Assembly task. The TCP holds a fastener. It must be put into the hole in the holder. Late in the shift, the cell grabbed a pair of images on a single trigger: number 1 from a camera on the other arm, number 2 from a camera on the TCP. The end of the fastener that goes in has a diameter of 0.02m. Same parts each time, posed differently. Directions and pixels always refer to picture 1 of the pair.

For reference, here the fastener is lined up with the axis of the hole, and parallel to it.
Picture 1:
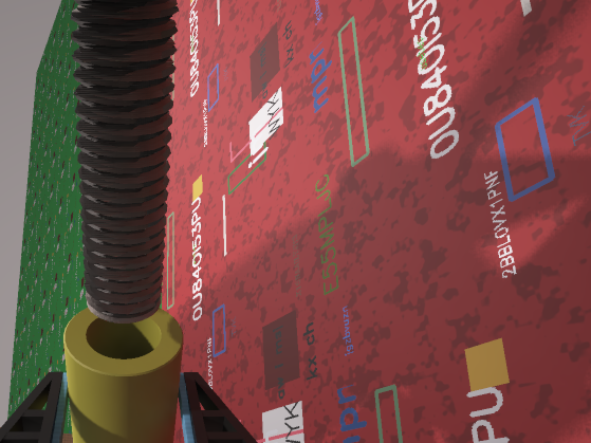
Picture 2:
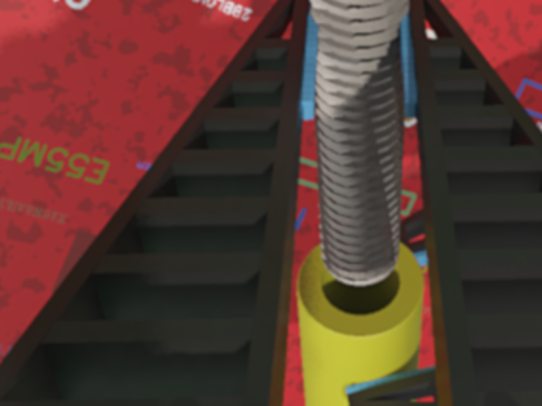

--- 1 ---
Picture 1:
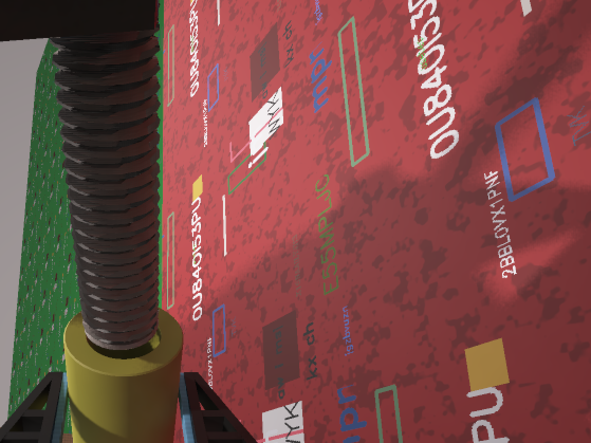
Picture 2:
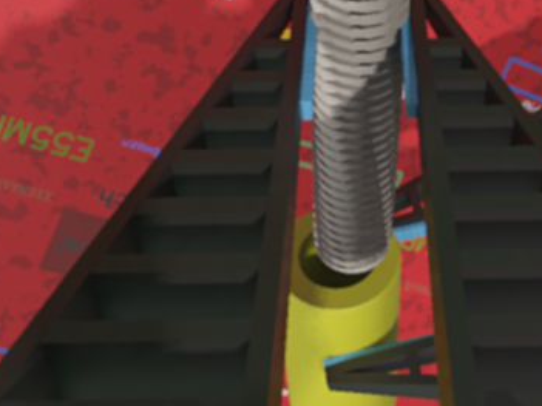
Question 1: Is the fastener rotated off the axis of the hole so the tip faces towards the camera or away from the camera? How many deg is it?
1° away
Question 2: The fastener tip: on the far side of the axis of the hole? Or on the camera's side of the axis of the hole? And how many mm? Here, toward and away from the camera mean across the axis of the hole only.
4 mm to the camera's side
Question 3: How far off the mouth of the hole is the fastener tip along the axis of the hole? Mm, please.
6 mm

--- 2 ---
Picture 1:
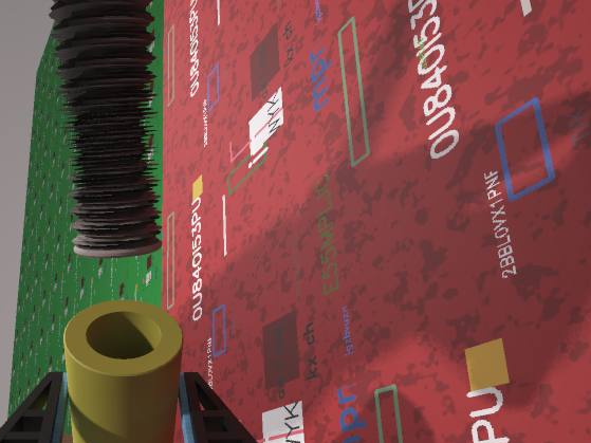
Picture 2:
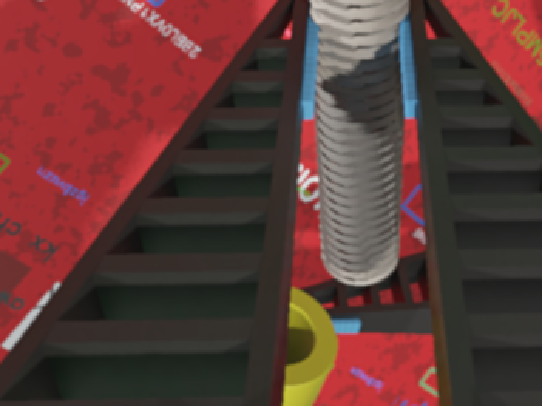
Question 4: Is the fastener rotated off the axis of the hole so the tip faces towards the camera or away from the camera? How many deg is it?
21° towards
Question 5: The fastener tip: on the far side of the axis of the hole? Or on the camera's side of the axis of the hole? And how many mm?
11 mm to the camera's side
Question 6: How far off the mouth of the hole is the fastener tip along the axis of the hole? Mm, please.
33 mm

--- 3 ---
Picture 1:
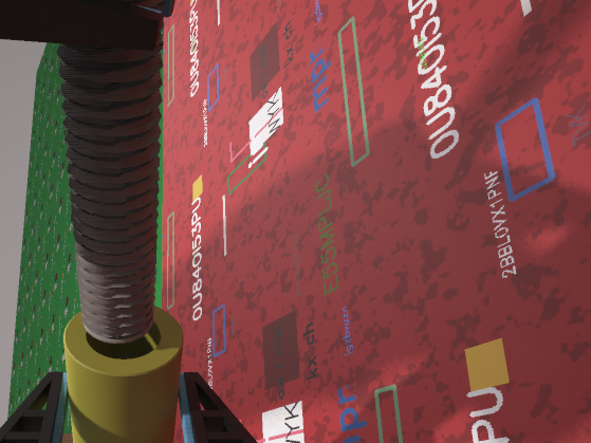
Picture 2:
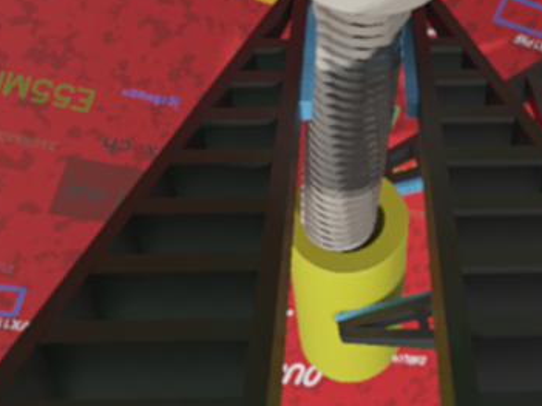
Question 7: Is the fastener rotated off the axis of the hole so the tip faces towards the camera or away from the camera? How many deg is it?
5° away
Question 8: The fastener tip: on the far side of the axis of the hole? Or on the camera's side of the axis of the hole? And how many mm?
3 mm to the far side
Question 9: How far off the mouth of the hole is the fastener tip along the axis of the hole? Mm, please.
3 mm

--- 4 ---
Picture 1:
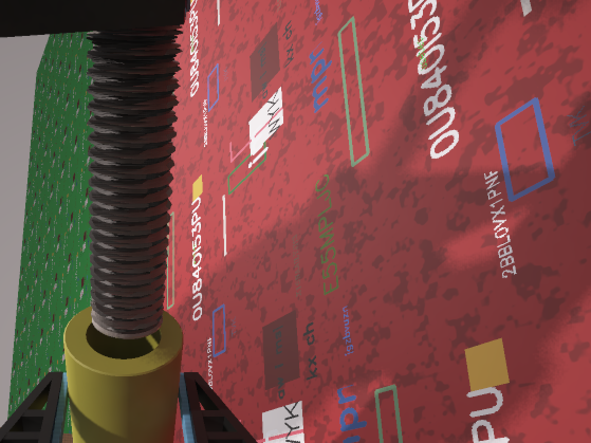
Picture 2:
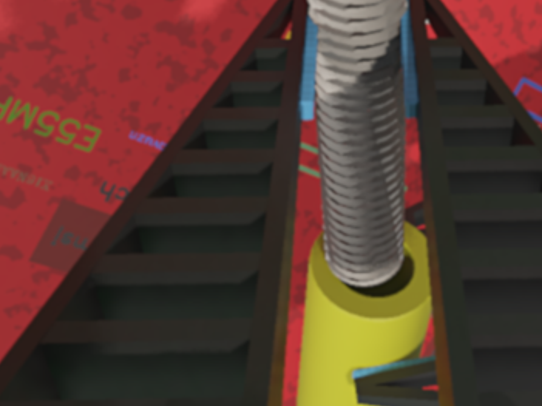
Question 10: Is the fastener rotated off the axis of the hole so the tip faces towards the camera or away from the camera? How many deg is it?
6° towards
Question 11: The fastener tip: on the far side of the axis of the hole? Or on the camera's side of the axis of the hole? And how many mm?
3 mm to the far side
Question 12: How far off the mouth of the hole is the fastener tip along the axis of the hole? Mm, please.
2 mm

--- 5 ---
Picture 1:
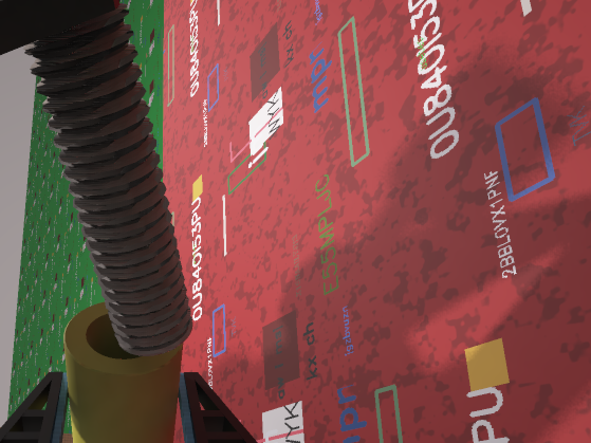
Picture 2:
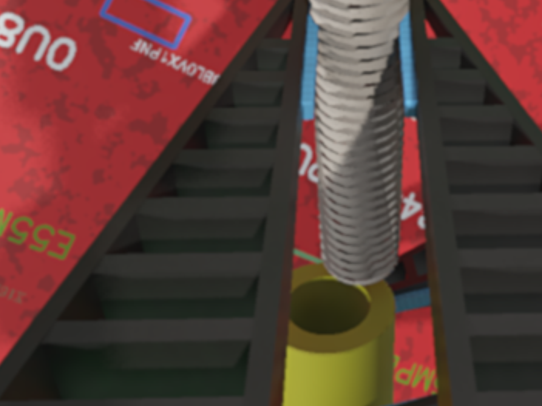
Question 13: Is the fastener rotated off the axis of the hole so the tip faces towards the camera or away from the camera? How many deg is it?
2° towards
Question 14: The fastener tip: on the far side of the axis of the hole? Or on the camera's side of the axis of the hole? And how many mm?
9 mm to the camera's side
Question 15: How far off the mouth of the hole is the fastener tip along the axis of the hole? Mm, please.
8 mm
